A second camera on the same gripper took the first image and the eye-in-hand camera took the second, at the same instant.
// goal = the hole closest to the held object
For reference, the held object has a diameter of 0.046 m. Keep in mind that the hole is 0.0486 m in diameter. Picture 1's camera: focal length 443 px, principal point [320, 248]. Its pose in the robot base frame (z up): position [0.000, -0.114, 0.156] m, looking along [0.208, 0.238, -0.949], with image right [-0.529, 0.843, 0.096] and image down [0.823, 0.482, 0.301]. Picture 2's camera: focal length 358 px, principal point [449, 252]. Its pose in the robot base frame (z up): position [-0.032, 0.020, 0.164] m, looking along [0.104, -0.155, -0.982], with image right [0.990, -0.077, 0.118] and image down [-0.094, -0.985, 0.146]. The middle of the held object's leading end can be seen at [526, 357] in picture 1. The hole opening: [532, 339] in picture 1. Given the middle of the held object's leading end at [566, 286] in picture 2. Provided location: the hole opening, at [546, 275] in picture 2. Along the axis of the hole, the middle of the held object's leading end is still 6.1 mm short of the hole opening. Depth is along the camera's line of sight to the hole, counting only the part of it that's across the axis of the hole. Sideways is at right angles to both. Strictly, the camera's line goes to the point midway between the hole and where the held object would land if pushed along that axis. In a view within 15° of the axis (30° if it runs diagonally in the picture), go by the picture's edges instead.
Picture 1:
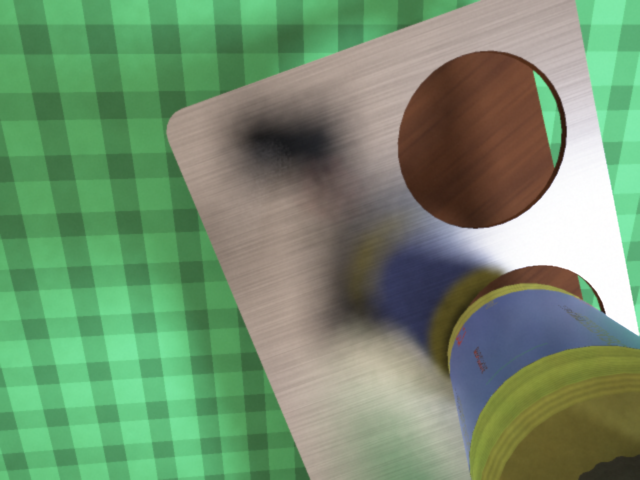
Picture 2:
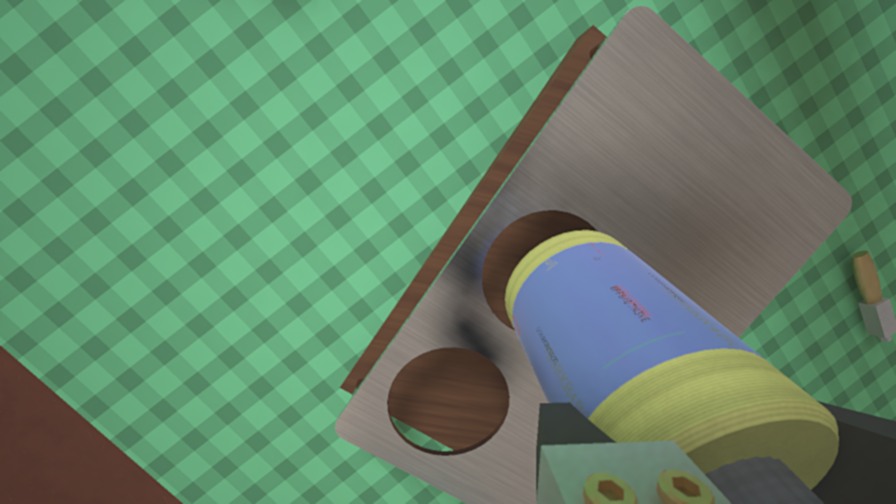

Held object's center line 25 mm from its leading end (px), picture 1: [551, 393]
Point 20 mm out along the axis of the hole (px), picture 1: [572, 370]
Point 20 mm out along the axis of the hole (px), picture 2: [567, 293]
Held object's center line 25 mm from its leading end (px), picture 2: [602, 334]
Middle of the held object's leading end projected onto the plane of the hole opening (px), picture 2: [560, 281]
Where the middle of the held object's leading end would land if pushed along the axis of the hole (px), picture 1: [516, 348]
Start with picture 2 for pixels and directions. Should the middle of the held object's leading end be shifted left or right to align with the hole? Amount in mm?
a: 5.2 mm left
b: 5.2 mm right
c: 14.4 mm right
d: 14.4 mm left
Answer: a
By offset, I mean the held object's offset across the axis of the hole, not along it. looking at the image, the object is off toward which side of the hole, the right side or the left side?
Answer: the right side
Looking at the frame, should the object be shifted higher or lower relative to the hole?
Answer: Higher
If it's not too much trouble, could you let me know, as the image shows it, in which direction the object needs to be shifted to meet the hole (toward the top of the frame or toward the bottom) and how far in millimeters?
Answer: Toward the top of the frame, 2.4 mm
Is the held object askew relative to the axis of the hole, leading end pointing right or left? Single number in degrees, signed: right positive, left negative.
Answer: -5
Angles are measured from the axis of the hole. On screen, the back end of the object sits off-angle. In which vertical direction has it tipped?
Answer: Down
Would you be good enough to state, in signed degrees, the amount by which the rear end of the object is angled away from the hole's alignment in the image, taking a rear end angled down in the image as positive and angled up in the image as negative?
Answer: +16°
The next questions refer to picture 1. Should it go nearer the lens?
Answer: No
